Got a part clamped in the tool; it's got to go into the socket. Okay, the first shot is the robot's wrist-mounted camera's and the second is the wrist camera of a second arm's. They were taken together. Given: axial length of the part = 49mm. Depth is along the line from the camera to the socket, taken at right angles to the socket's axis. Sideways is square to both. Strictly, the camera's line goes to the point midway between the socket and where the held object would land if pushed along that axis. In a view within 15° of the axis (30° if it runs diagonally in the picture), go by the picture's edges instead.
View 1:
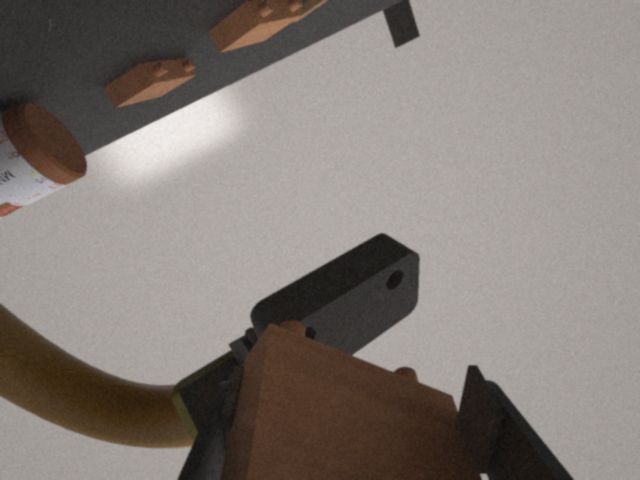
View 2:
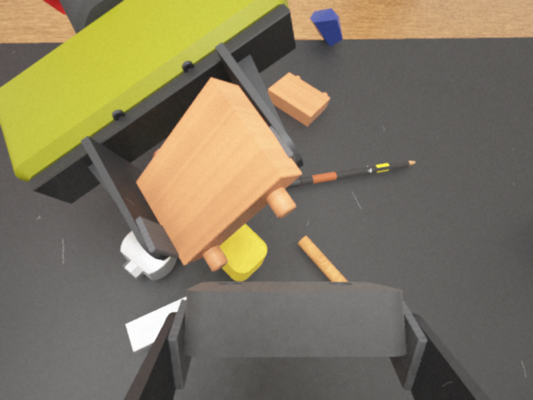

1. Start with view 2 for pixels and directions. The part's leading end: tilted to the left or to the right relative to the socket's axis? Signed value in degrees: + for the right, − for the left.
34
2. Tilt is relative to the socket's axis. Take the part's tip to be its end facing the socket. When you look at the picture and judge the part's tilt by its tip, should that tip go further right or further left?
The tip should go further left.
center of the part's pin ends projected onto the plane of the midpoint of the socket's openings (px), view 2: (250, 283)
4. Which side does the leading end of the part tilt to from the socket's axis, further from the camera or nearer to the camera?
nearer
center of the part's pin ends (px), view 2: (251, 242)
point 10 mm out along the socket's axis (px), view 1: (373, 325)
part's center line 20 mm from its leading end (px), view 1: (357, 418)
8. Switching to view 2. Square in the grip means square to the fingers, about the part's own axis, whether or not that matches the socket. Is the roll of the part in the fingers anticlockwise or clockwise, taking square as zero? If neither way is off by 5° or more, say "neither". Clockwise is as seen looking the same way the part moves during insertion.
clockwise
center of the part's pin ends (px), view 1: (350, 351)
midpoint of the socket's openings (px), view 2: (285, 283)
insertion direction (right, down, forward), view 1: [-0.56, -0.43, 0.71]
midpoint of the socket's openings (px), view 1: (352, 307)
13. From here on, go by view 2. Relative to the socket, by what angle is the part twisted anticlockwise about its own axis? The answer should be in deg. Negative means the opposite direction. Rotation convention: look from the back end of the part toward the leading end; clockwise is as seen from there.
-39
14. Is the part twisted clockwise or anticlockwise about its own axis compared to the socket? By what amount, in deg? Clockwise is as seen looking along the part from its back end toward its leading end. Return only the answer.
39° clockwise
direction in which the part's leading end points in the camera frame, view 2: [0.55, 0.81, -0.21]
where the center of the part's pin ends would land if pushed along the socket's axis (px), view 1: (322, 322)
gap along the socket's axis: 13.9 mm
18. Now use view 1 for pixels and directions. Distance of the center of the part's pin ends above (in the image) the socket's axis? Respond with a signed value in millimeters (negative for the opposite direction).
-10.2
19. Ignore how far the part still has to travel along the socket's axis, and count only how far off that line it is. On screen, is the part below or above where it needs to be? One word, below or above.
below
